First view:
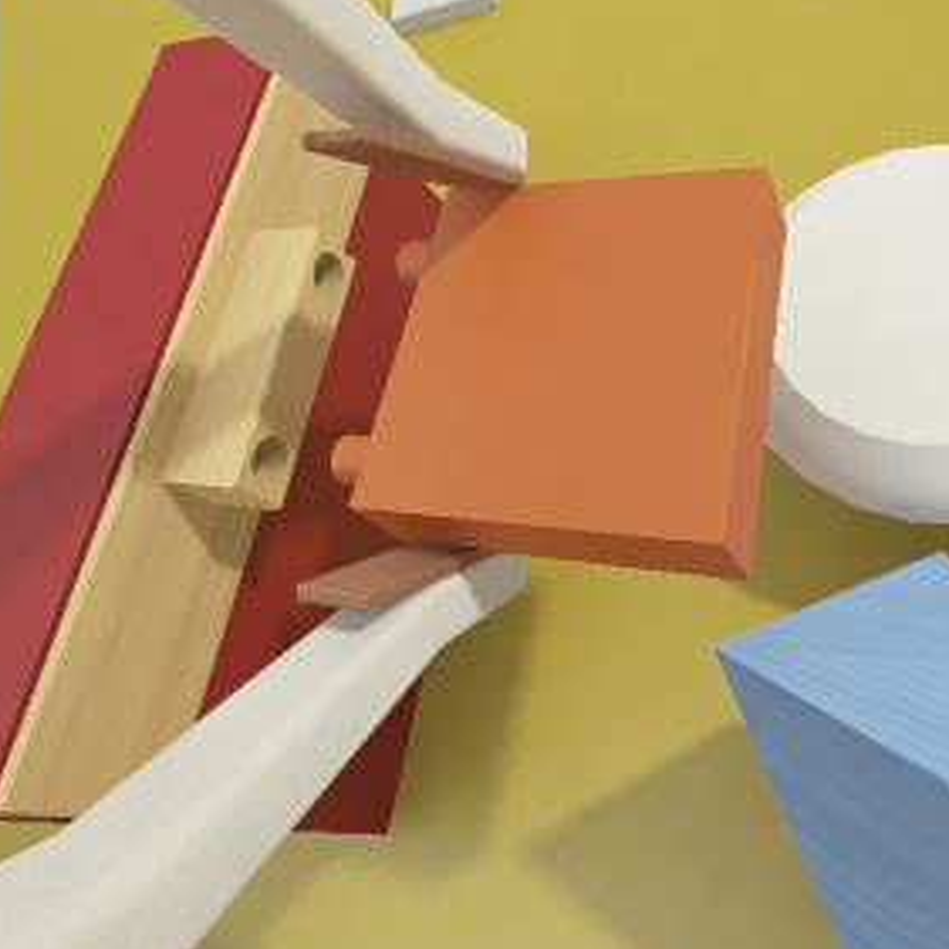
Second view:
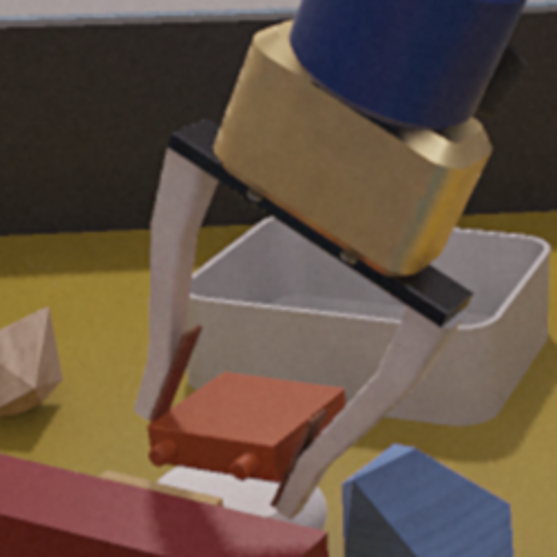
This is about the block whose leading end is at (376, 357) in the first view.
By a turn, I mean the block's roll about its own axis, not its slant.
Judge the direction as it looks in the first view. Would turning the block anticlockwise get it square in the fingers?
yes
